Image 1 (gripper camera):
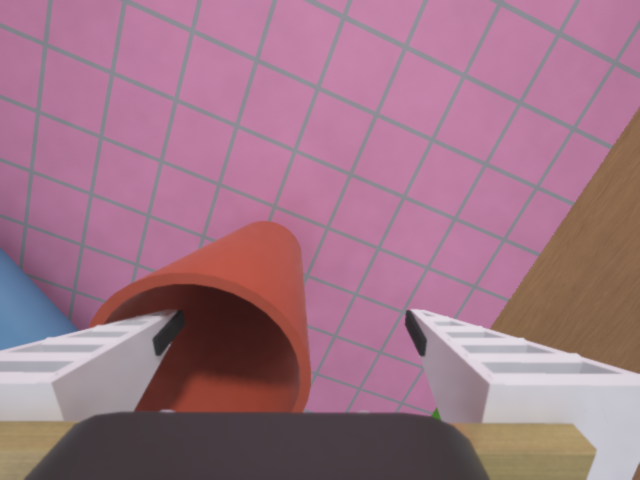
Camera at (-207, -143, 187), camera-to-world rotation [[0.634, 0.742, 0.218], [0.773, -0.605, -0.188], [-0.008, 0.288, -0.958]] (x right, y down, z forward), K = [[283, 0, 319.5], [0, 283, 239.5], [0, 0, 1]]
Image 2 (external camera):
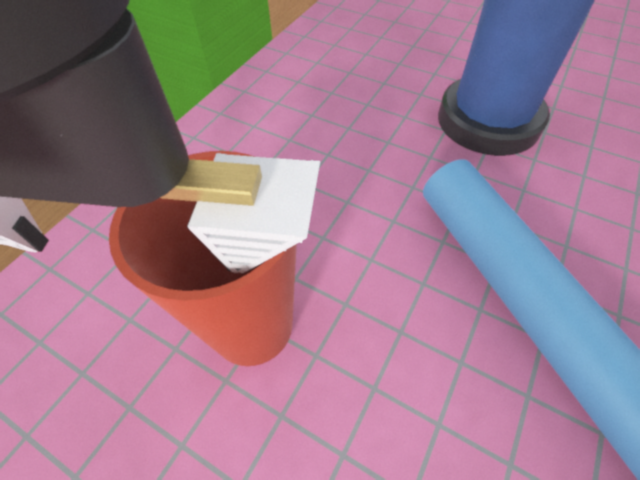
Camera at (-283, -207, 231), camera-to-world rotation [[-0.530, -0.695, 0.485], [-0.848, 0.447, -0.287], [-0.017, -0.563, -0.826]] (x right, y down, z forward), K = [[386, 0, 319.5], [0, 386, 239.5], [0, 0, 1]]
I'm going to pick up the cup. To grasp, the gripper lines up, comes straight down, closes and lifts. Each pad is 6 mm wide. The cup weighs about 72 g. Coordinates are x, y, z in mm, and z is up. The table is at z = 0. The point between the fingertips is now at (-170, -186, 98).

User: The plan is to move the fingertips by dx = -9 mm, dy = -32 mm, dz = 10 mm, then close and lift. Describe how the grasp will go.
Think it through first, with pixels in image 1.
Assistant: Open fingertips: (86, 367) and (319, 368)
Their height above the table: 108 mm
Way in: clear.
The fingers overlap it by 5 mm from their tips.
Width at the pads: 71 mm
Once gripped, the pads press on it head-on.
Weight: about 72 g
Center of mass: (245, 292), 7 mm horizontally from the middle of where it's gripped
The pads can hold that.
Answer: It's held firmly, and lifts cleanly.

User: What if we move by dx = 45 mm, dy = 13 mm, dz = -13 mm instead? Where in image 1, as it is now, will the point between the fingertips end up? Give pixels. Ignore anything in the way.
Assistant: (389, 355)

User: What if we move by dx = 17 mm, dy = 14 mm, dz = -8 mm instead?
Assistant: (352, 315)

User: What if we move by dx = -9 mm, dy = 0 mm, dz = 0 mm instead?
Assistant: (278, 299)

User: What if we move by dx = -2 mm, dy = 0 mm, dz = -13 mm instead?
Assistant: (294, 295)

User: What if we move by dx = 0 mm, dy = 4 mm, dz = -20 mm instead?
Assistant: (305, 286)

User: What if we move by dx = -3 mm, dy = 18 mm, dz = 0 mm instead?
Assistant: (329, 282)

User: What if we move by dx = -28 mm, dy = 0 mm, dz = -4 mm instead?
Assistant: (242, 255)
